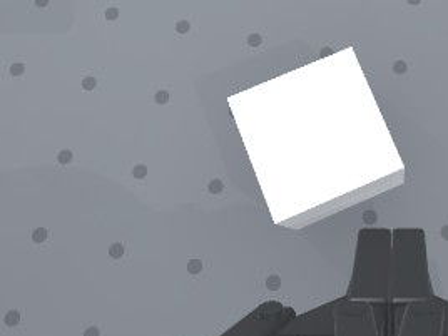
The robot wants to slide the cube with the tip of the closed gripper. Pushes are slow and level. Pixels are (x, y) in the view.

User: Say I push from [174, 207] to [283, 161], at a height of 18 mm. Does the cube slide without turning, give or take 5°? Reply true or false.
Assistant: true
